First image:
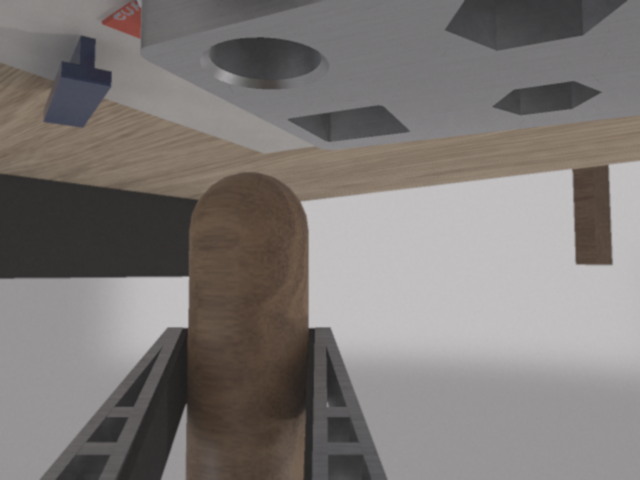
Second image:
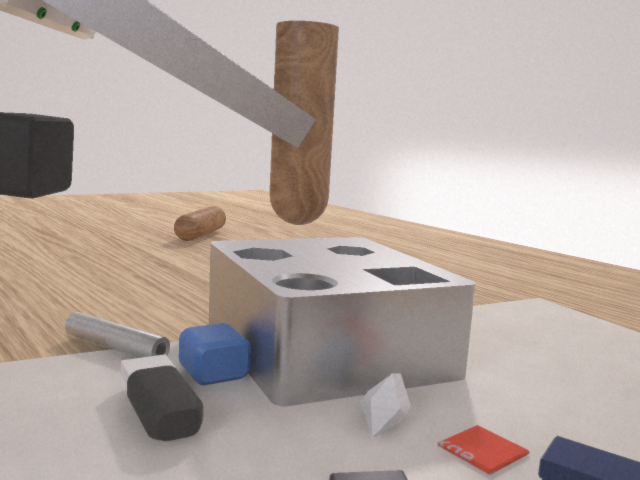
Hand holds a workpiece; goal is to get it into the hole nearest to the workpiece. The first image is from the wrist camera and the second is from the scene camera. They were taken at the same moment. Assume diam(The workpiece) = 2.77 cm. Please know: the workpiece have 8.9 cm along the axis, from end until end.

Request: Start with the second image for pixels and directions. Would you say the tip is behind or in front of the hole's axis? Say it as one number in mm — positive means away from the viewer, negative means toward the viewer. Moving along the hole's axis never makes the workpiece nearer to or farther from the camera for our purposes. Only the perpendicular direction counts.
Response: -3

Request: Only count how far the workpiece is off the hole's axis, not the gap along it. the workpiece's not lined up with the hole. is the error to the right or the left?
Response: to the left

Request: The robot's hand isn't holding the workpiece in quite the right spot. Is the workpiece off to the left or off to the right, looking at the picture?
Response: It's off to the left.
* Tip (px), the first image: (250, 174)
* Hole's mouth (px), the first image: (265, 66)
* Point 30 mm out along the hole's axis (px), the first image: (264, 185)
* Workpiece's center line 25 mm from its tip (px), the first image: (249, 279)
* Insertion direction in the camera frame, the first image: [0.00, -1.00, 0.07]
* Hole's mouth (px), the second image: (304, 281)
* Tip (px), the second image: (297, 224)
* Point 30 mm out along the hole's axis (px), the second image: (308, 219)
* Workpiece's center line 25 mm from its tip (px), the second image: (300, 170)
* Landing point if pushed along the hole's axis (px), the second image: (294, 282)
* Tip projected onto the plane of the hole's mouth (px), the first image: (251, 58)
